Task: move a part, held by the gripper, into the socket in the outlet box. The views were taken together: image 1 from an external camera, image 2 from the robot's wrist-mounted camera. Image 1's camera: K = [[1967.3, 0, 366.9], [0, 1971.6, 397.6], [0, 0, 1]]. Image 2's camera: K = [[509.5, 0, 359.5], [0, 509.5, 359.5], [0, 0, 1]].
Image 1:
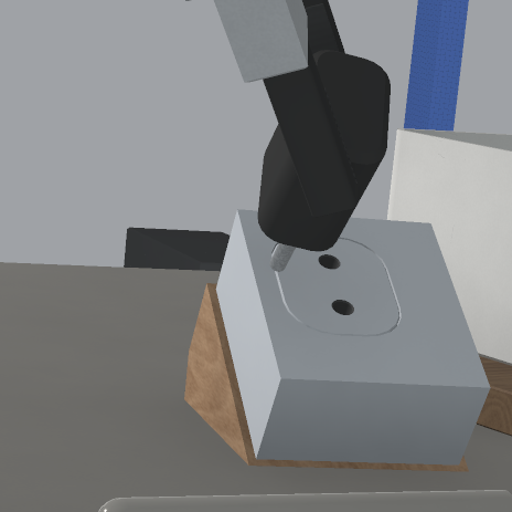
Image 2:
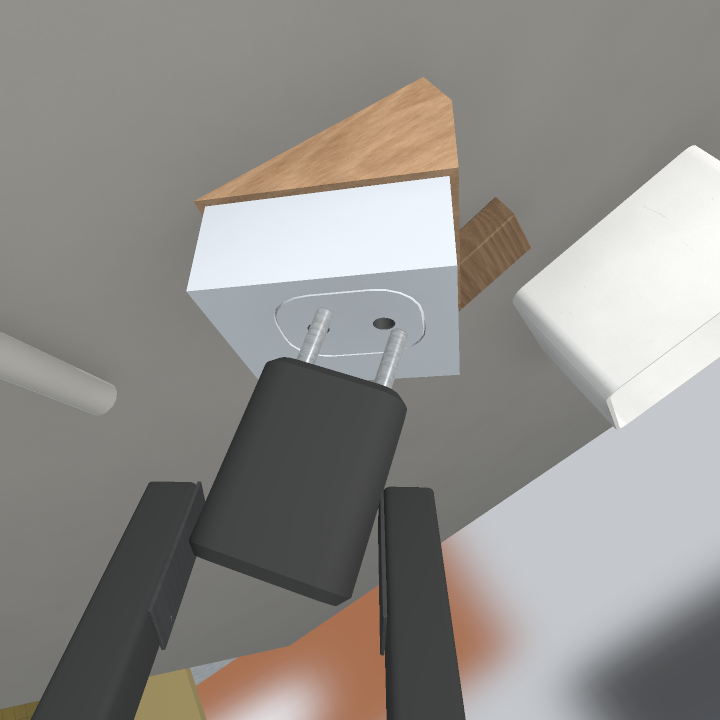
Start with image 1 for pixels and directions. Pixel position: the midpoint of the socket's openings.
(336, 284)
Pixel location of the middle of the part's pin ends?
(279, 237)
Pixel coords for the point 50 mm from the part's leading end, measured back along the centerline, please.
(335, 127)
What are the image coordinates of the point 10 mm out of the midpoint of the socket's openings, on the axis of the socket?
(345, 256)
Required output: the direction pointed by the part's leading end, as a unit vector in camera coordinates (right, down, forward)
[-0.32, 0.48, 0.82]
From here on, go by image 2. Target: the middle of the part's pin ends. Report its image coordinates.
(362, 321)
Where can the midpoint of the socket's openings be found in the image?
(350, 326)
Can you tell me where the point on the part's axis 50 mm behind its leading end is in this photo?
(288, 525)
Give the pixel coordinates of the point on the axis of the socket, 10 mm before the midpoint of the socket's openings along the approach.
(349, 357)
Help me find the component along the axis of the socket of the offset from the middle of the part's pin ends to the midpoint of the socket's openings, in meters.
0.010 m
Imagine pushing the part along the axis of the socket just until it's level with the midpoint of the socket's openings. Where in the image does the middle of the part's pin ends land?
(363, 288)
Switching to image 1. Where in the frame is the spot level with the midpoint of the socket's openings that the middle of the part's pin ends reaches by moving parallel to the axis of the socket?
(271, 264)
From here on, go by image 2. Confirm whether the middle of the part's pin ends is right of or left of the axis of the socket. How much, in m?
Right, 0.003 m
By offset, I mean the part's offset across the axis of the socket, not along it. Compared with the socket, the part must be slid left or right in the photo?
Left
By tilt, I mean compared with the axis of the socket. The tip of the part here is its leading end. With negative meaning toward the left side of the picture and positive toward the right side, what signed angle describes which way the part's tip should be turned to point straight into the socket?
-17°
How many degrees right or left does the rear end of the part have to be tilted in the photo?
17° right.
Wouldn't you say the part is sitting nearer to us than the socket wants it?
Yes
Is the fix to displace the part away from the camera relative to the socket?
Yes
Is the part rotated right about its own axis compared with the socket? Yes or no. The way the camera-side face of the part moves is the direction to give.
Yes
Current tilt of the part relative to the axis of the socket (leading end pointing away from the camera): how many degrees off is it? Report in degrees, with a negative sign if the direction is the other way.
-4
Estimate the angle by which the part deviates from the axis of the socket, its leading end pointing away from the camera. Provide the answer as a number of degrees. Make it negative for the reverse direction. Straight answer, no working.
-4
